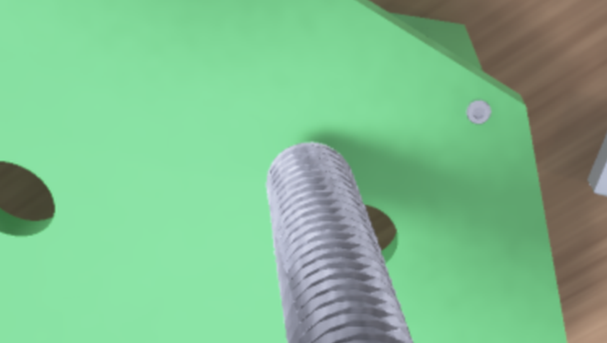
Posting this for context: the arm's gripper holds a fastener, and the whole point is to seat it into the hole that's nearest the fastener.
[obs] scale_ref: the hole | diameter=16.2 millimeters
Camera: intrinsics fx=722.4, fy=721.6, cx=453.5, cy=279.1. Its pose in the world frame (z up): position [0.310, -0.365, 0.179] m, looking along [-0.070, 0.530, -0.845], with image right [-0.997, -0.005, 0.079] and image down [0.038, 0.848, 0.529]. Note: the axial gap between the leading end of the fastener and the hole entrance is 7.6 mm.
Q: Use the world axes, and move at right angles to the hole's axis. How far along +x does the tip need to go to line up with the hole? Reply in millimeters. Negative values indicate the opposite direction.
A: -7.9
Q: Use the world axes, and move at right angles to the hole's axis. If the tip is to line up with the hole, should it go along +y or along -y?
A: +y
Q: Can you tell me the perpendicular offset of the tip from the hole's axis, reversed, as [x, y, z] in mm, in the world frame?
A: [-7.9, 17.1, 0.0]
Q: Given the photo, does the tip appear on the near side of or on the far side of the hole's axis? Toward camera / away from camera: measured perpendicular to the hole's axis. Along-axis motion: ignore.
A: near side
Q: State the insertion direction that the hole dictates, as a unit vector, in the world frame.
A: [0.00, 0.00, -1.00]
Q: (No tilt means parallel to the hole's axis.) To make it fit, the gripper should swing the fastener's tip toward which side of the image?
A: Right
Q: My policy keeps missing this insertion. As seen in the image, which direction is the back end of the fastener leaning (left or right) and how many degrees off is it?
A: Right, 11 degrees
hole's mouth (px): [359, 239]
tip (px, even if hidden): [309, 179]
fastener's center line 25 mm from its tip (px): [325, 245]
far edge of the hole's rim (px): [354, 271]
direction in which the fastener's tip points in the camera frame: [-0.26, -0.53, 0.81]
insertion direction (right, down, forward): [-0.08, -0.53, 0.85]
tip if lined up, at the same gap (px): [358, 257]
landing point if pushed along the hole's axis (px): [312, 163]
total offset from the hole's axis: 18.8 mm
